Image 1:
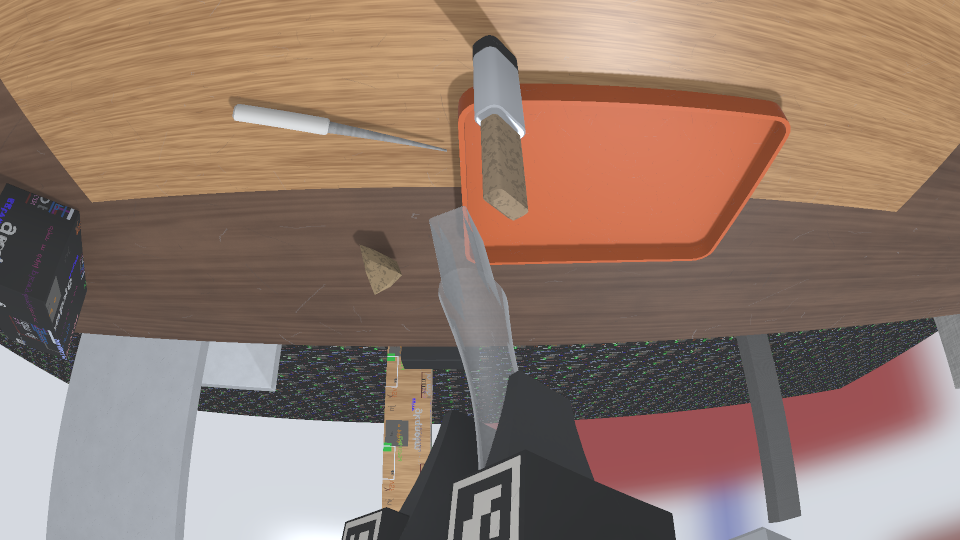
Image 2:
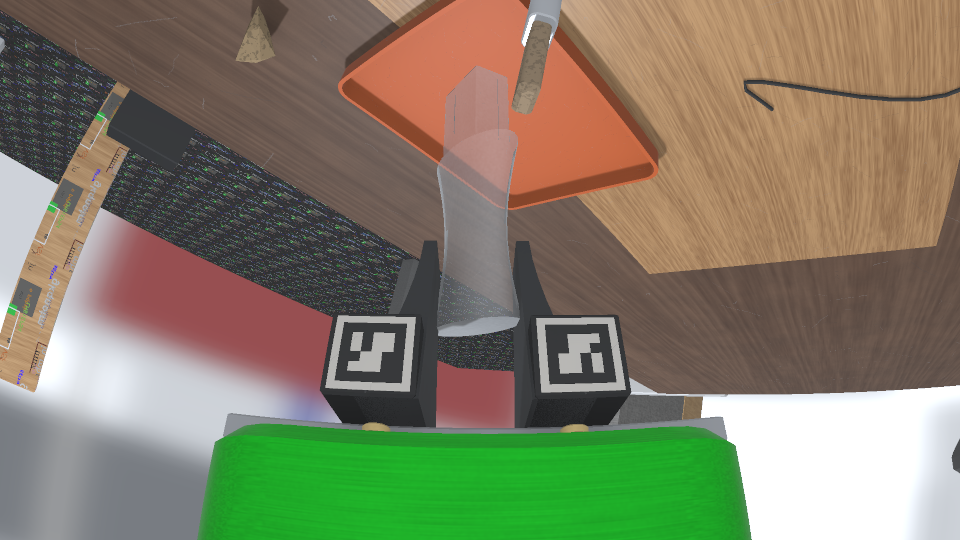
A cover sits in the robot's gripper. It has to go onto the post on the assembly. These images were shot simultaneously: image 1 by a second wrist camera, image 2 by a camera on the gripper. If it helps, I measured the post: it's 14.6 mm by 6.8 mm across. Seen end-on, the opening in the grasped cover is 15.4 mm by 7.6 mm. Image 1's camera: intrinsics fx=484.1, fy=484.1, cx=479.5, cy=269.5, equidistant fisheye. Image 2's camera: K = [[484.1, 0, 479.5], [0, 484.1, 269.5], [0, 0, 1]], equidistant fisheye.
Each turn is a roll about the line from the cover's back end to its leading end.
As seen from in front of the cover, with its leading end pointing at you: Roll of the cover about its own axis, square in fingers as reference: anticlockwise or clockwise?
anticlockwise

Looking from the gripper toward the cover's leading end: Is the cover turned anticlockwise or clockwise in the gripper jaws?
clockwise

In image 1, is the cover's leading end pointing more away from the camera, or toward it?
away
